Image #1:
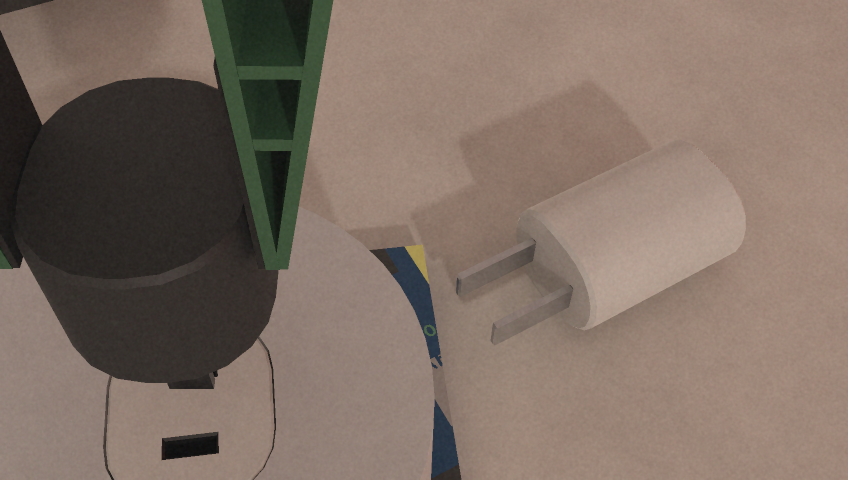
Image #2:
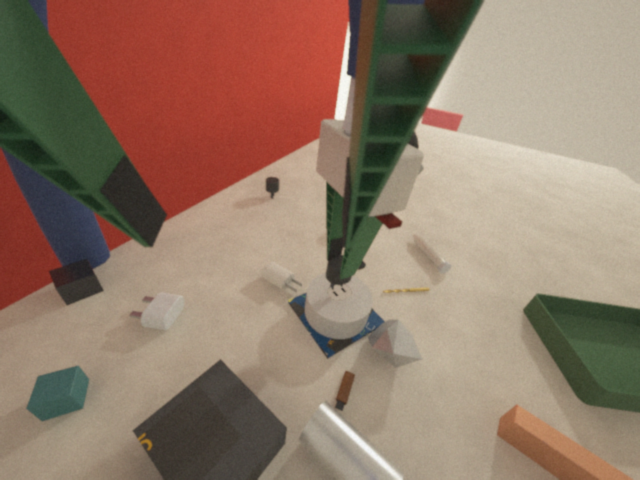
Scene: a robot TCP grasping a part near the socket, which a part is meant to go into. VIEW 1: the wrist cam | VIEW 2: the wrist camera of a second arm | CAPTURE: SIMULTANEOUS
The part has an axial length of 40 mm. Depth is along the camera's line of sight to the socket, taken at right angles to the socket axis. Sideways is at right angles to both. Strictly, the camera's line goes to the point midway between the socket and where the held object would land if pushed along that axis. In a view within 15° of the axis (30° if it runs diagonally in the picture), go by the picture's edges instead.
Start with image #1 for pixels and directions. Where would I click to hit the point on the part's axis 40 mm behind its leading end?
(137, 171)

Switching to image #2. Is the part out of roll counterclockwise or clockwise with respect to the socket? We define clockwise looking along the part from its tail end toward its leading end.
Clockwise

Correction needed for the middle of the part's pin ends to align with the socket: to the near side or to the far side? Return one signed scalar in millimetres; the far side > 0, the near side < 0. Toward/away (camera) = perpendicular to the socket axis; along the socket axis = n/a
1.7

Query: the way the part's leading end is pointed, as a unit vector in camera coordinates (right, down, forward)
[-0.13, 0.79, 0.59]

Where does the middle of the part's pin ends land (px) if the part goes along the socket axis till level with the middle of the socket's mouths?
(335, 291)

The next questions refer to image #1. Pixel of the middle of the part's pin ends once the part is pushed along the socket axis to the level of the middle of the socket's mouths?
(208, 375)

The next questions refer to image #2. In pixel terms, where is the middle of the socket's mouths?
(339, 291)

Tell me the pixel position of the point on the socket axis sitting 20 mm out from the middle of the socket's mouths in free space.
(342, 280)

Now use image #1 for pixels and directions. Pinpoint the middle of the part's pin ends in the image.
(198, 346)

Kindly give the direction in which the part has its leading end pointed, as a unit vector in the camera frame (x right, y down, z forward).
[-0.01, 0.59, 0.81]

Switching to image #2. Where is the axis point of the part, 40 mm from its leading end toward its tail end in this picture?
(341, 262)

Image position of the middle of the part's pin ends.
(336, 286)

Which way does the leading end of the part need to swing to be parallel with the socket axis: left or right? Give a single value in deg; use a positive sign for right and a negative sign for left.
0

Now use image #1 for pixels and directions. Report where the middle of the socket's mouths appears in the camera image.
(190, 406)
